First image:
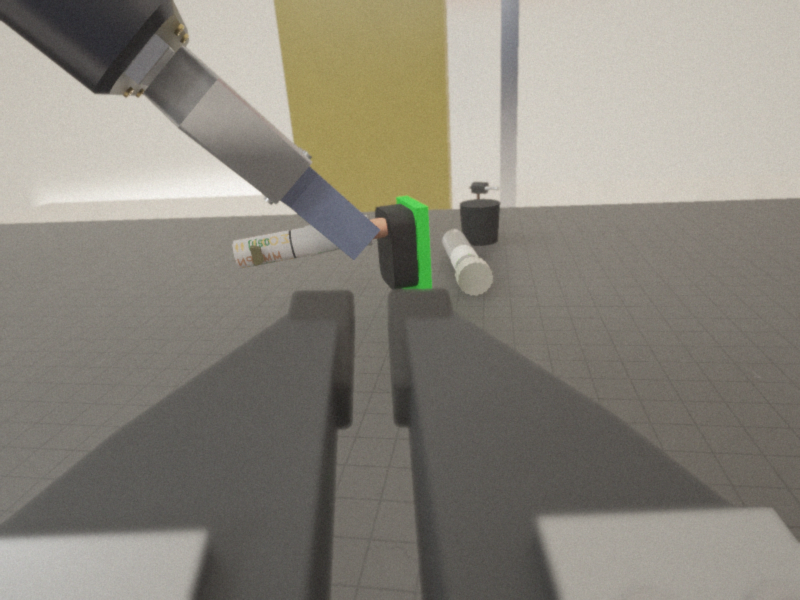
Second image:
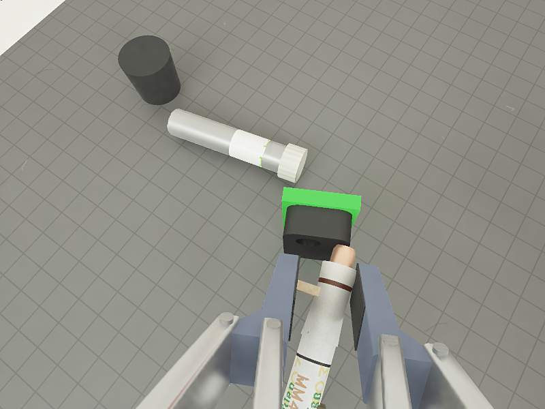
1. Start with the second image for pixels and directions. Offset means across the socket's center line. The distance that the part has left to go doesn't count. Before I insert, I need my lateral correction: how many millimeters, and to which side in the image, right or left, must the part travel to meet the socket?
17 mm, left
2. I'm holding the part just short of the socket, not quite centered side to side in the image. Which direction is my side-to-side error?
Rightward.
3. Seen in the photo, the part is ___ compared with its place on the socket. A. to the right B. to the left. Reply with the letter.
A
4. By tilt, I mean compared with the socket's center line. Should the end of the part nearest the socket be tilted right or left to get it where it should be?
left
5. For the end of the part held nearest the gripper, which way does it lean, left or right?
left
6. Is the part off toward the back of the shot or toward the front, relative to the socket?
Toward the front
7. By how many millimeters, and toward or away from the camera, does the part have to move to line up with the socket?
4 mm away from the camera.
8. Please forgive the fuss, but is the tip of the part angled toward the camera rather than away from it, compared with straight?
Yes
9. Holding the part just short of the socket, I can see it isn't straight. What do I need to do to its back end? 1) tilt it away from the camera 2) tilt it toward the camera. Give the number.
2
